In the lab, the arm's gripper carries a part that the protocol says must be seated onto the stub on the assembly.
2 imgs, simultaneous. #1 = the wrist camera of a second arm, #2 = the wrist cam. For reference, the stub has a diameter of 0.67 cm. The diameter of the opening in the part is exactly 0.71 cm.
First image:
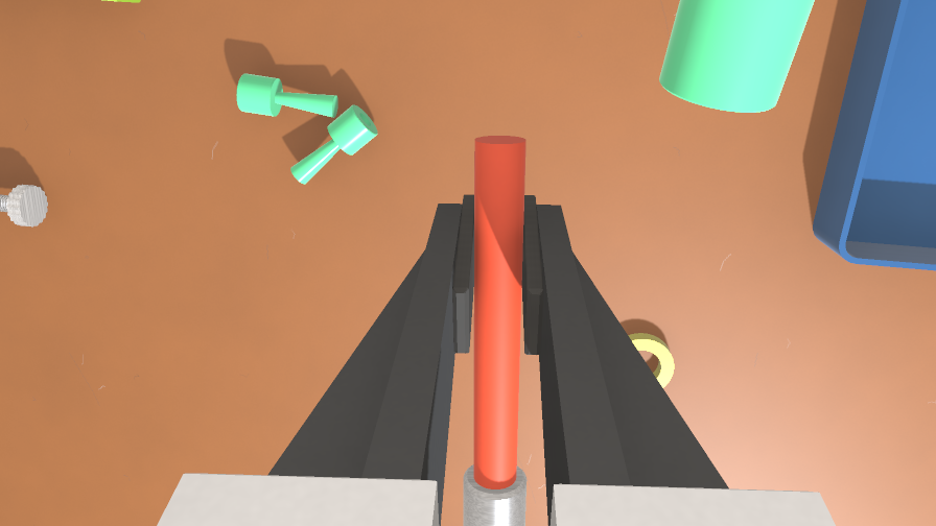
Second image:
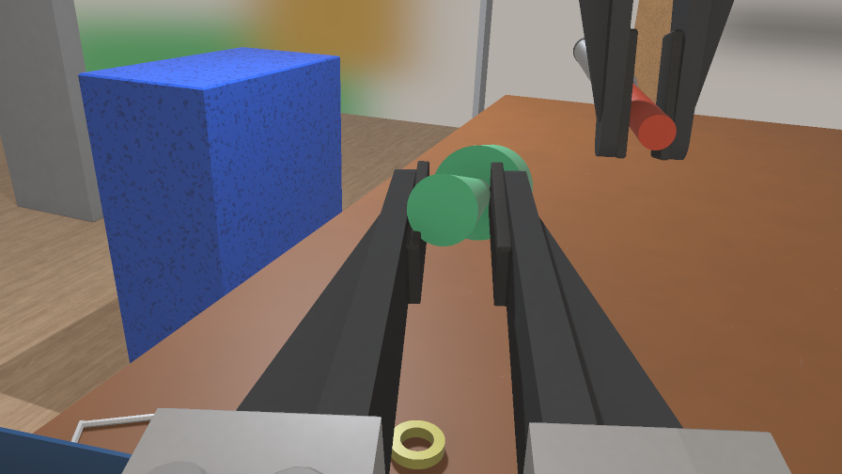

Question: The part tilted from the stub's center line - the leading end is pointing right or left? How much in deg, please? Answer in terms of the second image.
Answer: right, 2°
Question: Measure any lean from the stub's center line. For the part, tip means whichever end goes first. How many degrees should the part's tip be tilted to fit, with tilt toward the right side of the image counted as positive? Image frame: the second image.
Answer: -2°
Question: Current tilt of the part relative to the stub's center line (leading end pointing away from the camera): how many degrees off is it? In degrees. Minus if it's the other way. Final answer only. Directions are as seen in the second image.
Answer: 15
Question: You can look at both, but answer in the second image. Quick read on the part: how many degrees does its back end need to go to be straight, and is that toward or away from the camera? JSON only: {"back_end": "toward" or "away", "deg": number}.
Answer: {"back_end": "away", "deg": 15}
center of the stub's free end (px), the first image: [500, 139]
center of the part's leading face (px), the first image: [716, 91]
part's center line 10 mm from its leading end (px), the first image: [739, 18]
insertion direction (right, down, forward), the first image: [0.00, 0.94, 0.34]
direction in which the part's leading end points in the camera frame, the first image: [-0.11, 0.83, 0.55]
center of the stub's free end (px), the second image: [657, 132]
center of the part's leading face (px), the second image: [490, 187]
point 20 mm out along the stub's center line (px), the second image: [682, 161]
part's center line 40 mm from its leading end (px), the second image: [441, 210]
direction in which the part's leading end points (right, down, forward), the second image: [0.26, -0.15, 0.95]
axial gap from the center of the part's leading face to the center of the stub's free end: 5 mm
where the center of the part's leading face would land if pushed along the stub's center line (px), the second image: [491, 179]
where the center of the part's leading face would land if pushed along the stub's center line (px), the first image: [711, 128]
